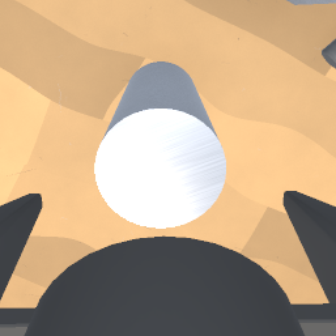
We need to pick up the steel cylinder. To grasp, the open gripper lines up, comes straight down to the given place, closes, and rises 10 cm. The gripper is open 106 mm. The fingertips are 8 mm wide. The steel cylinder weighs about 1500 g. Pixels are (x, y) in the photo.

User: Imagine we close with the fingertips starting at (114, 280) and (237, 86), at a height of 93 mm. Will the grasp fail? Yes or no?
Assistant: Yes
